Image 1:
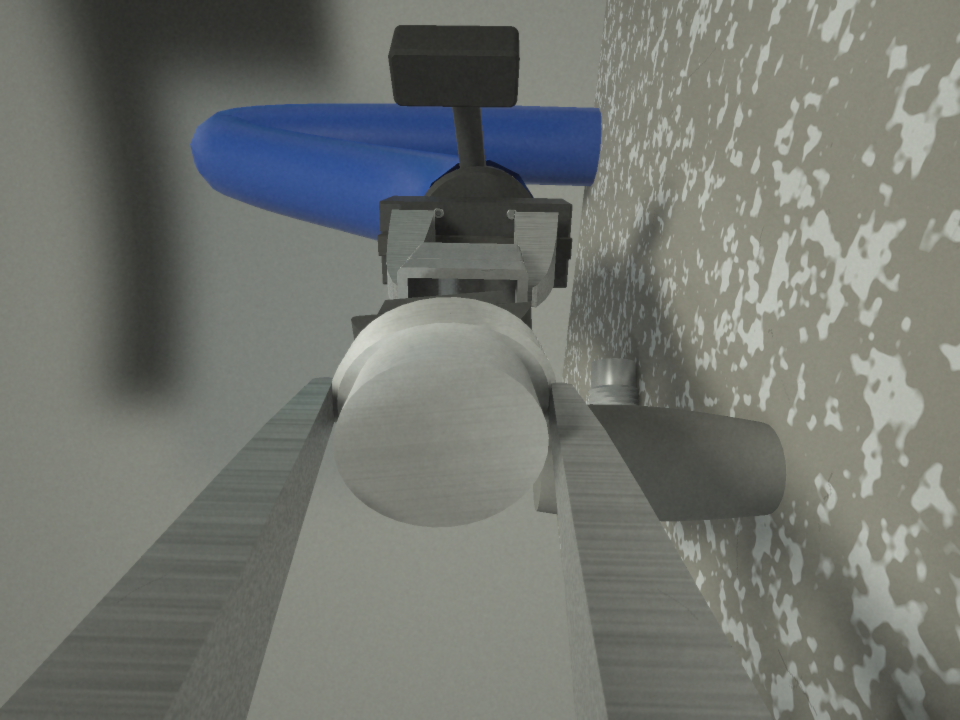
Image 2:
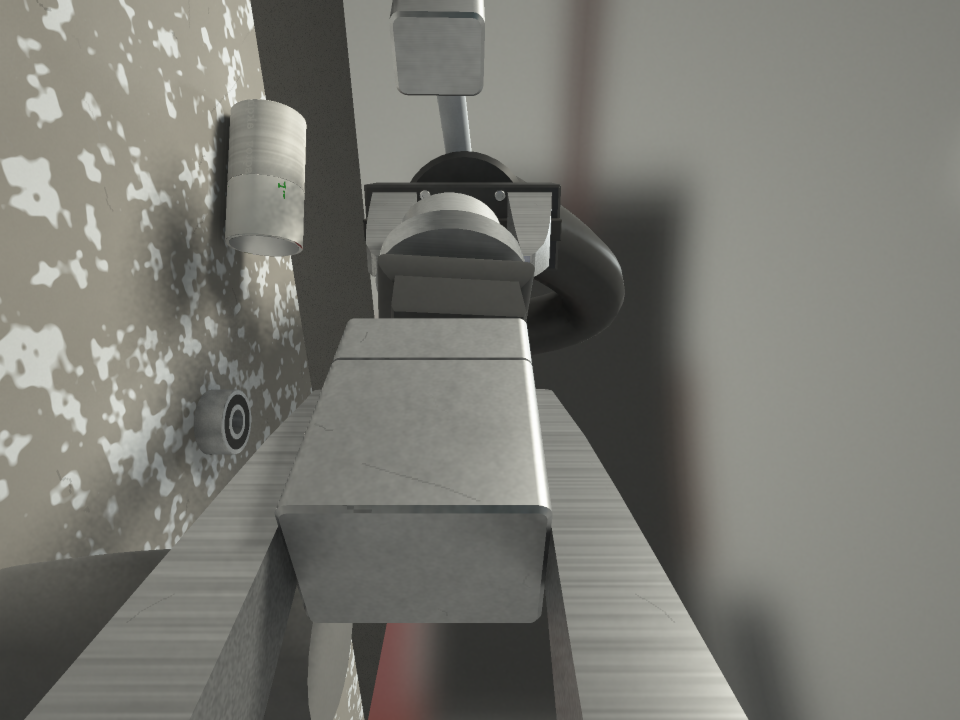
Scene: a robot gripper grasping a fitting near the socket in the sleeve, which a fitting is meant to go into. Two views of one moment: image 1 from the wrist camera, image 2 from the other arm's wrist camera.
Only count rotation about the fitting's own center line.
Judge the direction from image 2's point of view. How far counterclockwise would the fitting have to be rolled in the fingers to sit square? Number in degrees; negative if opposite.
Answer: 5

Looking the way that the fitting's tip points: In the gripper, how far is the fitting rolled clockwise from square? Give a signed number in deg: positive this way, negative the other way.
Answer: -5

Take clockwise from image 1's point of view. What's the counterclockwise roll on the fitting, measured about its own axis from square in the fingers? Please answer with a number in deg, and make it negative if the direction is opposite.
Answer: 5
